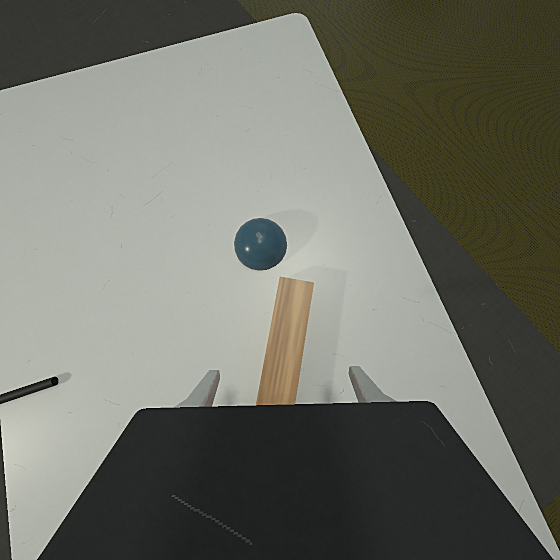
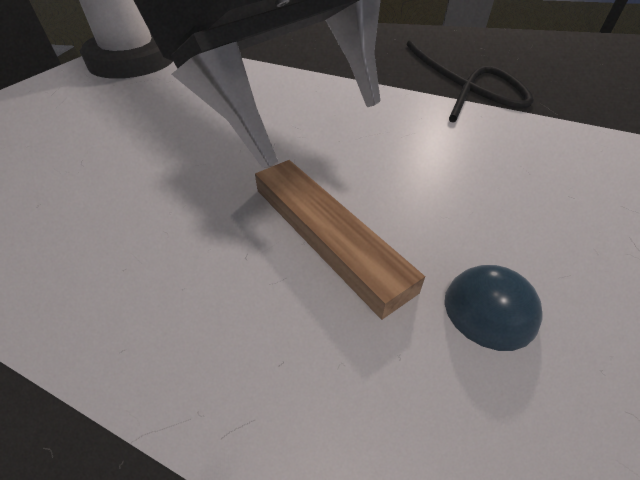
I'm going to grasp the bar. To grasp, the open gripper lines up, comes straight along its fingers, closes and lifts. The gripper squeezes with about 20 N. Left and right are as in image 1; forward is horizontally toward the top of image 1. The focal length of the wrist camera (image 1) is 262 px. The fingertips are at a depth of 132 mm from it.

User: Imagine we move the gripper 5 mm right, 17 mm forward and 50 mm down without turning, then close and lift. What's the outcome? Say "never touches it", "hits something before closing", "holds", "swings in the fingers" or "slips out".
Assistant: never touches it
